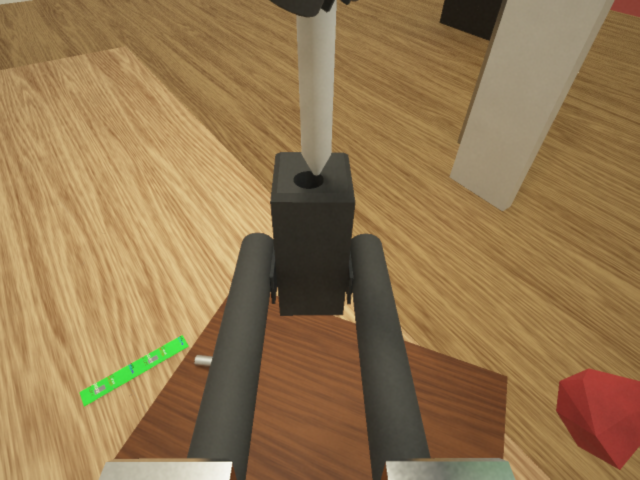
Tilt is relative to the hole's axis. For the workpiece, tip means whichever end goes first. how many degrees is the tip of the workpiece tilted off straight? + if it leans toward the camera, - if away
-6°
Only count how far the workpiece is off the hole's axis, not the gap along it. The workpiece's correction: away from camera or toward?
Toward the camera.
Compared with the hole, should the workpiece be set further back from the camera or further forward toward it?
Further forward
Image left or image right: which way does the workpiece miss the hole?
Image right
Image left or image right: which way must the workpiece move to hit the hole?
Image left
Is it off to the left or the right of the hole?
right
